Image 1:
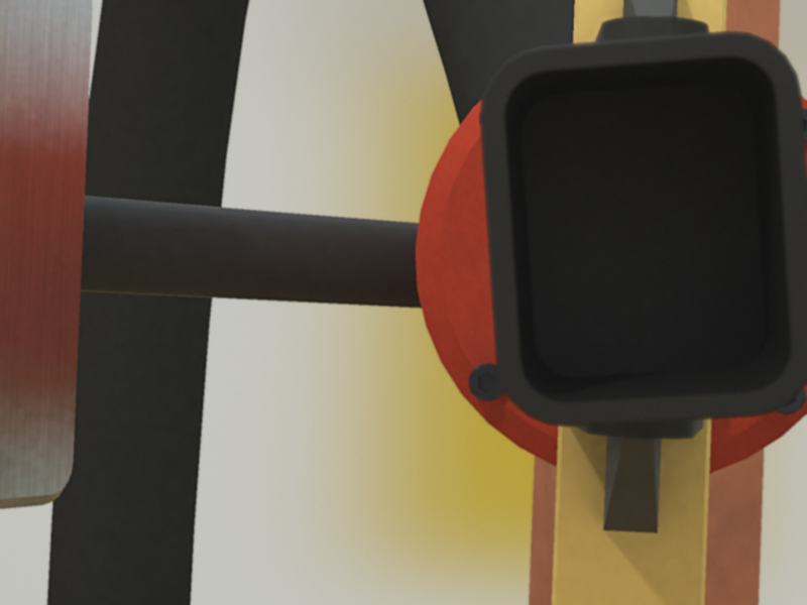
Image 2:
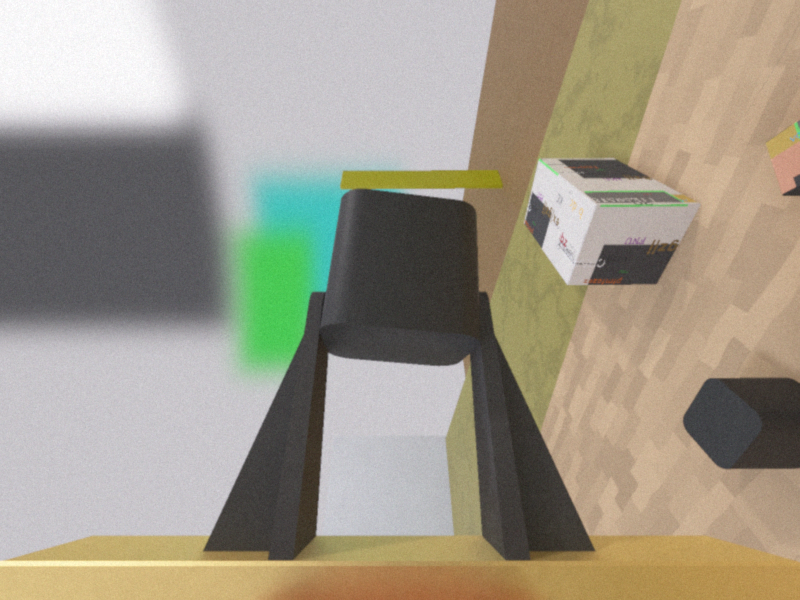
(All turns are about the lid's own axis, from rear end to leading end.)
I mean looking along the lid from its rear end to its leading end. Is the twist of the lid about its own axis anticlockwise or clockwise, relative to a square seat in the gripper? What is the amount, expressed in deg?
Clockwise, 6 degrees
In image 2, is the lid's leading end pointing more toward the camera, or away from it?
Away
